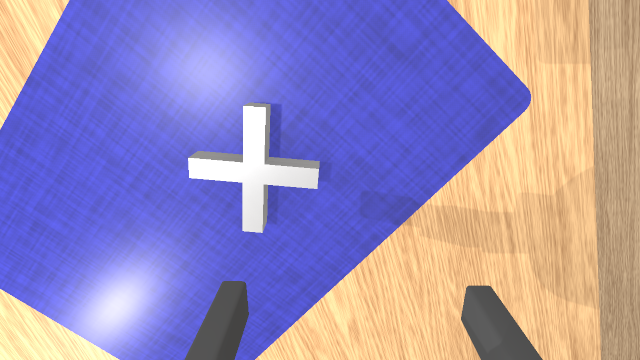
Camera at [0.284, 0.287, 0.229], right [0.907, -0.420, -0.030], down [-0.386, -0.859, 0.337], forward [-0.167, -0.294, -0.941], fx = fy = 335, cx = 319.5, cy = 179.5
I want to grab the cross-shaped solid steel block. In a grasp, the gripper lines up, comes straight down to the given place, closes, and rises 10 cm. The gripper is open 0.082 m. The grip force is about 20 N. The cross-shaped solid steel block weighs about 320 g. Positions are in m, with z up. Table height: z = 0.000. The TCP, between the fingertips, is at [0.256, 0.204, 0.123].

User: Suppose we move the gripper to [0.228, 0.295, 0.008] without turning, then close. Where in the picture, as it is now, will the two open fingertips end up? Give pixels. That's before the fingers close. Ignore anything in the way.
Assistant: [183, 86] and [310, 86]

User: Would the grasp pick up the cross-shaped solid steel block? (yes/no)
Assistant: no

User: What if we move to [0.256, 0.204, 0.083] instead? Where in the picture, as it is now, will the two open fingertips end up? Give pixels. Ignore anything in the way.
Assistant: [266, 245] and [432, 247]
